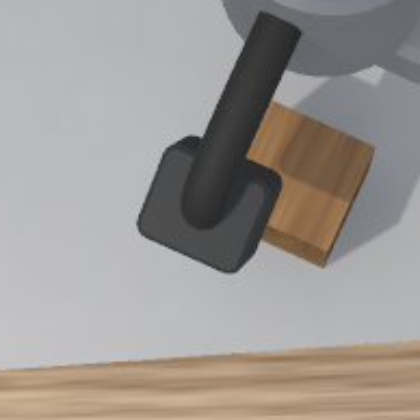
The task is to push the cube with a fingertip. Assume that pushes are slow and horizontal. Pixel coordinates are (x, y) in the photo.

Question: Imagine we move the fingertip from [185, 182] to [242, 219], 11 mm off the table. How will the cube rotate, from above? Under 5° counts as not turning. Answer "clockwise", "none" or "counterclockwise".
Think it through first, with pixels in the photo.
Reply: In the photo, it goes mostly right.
The center of mass is at [297, 186]. Projected to the push's height, it's at [296, 191].
The push's line passes below the center of mass.
Pushing right, below the center of mass, turns it counterclockwise.
Answer: counterclockwise
